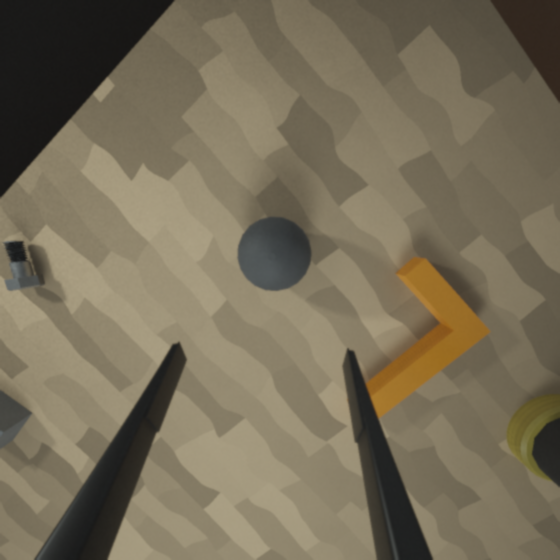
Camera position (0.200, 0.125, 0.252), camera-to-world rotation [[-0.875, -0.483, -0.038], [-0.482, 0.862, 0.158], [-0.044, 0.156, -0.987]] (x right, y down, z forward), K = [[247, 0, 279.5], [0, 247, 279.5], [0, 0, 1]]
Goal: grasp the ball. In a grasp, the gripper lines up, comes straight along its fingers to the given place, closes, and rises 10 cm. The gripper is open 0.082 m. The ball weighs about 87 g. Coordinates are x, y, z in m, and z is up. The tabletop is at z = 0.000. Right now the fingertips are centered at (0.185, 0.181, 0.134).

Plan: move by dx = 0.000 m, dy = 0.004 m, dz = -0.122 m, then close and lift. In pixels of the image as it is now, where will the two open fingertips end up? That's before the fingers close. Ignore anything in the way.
(234, 300) and (316, 303)

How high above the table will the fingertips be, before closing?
0.013 m

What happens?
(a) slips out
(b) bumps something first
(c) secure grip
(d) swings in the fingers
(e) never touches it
e

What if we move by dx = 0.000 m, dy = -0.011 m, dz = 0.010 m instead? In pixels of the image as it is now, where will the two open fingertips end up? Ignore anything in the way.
(185, 341) and (362, 347)

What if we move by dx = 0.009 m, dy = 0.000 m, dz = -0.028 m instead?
(189, 324) and (321, 328)

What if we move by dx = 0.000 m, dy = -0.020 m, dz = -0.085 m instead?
(236, 287) and (334, 290)

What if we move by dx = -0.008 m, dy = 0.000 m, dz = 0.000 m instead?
(198, 358) and (358, 364)
